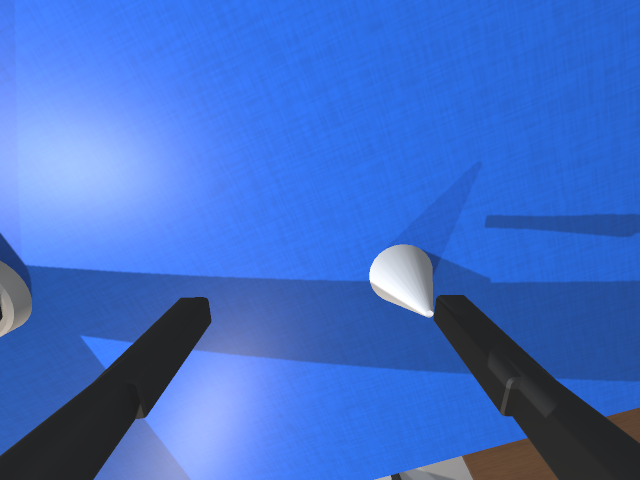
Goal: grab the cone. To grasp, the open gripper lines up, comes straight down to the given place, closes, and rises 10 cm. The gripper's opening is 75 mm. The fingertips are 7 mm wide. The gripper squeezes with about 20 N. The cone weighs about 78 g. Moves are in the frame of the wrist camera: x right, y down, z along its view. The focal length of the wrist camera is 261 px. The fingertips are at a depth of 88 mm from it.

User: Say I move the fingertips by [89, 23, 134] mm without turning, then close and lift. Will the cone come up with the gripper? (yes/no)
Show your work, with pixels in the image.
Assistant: Open fingertips: [380, 295] and [469, 294]
Their height above the table: 46 mm
Way in: clear.
The fingers overlap it by 27 mm from their tips.
Width at the pads: 26 mm
Once gripped, the pads press on it about 20° from head-on.
Weight: about 78 g
Center of mass: [407, 283], 2 mm horizontally from the middle of where it's gripped
The pads can hold that.
Answer: yes
